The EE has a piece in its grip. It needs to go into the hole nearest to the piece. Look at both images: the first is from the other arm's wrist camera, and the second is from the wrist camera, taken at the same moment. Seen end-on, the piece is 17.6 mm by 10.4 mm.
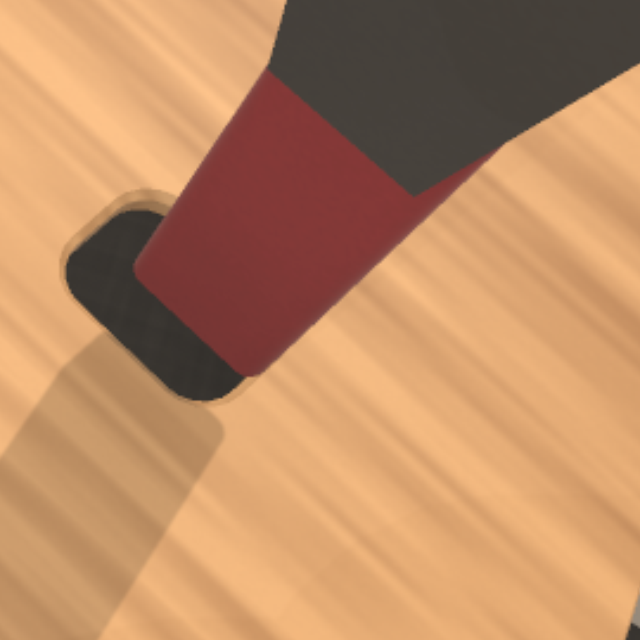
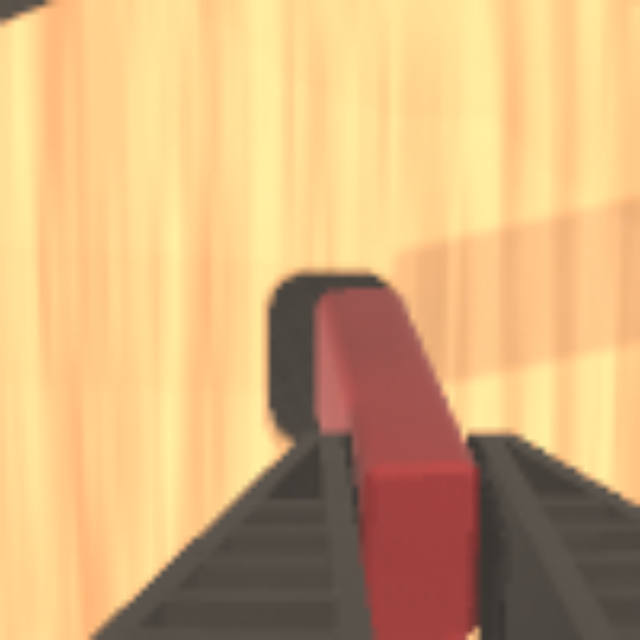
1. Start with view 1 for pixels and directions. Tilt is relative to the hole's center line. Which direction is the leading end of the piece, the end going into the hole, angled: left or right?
right
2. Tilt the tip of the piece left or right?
Left
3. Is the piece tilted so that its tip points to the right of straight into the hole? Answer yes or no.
yes
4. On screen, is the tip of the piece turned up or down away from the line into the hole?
up
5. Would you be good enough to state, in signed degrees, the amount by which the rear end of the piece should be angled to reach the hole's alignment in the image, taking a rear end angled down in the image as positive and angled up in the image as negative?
-2°
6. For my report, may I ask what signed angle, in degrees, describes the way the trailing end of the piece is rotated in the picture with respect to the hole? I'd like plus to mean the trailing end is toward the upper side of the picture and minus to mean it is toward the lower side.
-2°
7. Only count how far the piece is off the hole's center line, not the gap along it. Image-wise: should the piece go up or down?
Up
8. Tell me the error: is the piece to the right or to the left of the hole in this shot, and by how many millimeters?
To the right, 0.6 millimeters
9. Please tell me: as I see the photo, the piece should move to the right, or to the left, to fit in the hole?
To the left
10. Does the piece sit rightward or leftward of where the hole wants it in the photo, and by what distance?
Rightward, 0.6 mm
